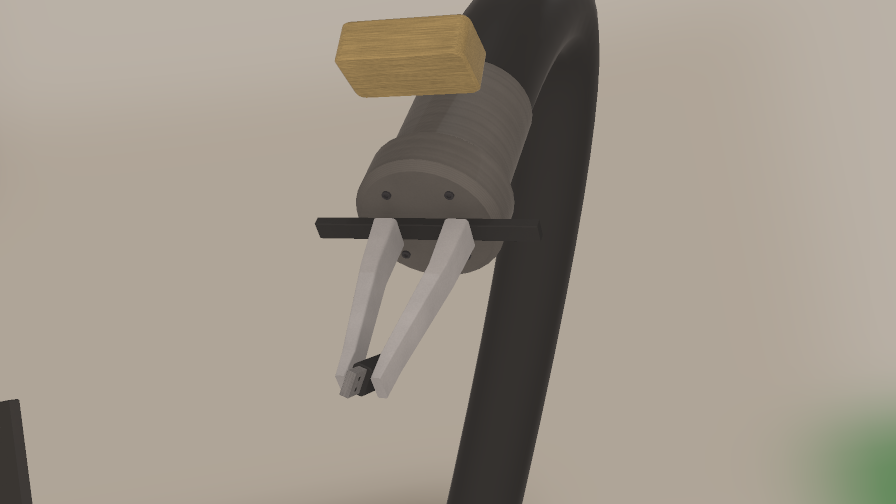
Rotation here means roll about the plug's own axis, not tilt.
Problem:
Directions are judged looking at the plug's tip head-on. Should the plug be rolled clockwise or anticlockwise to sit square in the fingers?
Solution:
Anticlockwise
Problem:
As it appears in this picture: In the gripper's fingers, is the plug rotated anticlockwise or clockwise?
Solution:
Clockwise
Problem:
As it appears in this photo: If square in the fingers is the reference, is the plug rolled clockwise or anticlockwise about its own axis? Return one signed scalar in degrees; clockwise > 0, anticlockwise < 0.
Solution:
21
